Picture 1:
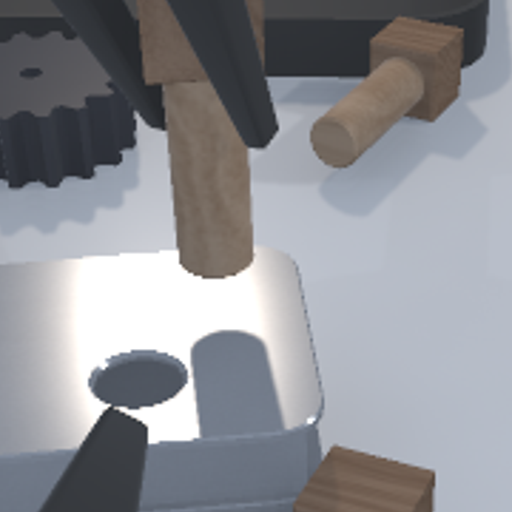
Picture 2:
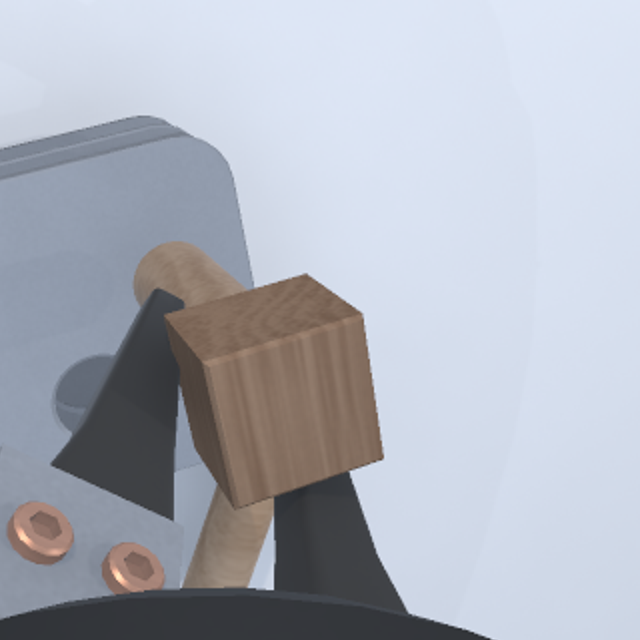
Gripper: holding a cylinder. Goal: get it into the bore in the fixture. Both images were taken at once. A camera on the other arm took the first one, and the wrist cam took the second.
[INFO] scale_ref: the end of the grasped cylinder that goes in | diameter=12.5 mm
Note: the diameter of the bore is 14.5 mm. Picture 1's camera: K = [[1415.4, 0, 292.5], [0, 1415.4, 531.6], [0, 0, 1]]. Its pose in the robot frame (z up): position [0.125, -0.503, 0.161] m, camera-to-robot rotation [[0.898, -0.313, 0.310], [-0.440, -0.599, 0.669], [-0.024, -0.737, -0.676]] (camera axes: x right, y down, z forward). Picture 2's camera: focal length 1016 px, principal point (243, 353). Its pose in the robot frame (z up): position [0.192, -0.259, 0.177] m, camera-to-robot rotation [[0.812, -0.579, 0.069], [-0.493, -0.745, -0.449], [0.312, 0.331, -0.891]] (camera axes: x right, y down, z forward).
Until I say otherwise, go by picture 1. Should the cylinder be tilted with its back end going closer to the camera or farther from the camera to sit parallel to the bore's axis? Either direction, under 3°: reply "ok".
ok

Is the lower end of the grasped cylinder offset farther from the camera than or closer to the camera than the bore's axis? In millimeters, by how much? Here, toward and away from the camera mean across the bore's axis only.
18.9 mm farther
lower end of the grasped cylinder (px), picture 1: (216, 260)
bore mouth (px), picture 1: (138, 378)
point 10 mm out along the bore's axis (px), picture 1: (132, 326)
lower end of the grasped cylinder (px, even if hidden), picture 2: (173, 281)
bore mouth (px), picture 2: (101, 400)
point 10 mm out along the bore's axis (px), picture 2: (113, 425)
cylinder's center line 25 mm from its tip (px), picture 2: (223, 334)
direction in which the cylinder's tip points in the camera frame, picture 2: [-0.31, -0.33, 0.89]
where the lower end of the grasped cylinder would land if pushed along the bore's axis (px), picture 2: (159, 266)
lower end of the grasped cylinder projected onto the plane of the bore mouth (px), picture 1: (219, 305)
